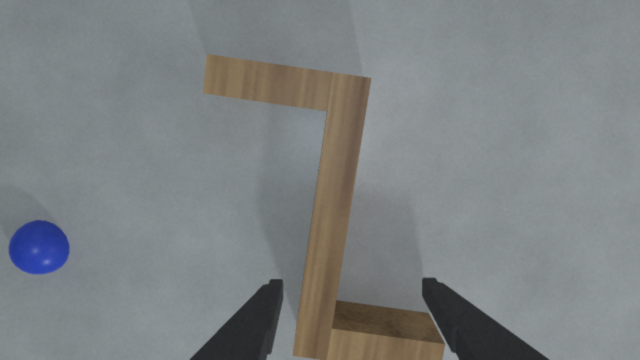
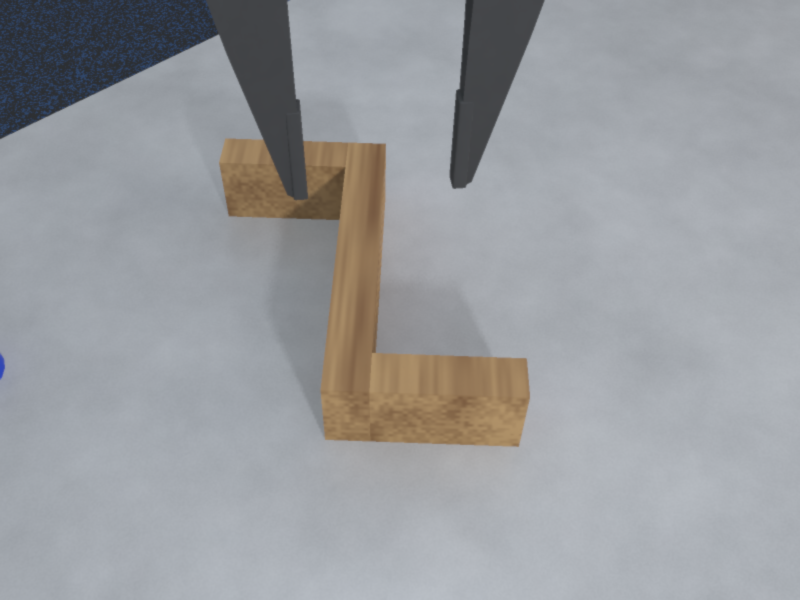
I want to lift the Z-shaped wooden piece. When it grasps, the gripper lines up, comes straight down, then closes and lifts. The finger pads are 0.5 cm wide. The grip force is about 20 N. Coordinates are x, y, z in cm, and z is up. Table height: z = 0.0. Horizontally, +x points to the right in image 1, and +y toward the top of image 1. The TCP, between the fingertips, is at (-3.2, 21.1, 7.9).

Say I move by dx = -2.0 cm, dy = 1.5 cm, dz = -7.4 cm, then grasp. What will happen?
It's held firmly, and lifts cleanly.

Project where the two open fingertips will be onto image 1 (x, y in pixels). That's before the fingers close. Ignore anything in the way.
(259, 207) and (355, 206)

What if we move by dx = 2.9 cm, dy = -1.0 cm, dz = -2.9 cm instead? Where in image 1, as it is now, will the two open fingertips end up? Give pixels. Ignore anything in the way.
(353, 283) and (470, 282)

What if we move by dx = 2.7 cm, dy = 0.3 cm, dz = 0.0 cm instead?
(353, 281) and (492, 280)

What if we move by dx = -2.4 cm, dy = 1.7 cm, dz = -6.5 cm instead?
(249, 206) and (349, 205)

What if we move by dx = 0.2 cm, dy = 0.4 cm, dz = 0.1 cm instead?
(289, 279) and (428, 278)

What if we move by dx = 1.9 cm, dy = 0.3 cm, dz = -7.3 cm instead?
(331, 228) and (426, 226)

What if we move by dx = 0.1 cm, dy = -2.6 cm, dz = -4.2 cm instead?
(294, 302) and (402, 301)
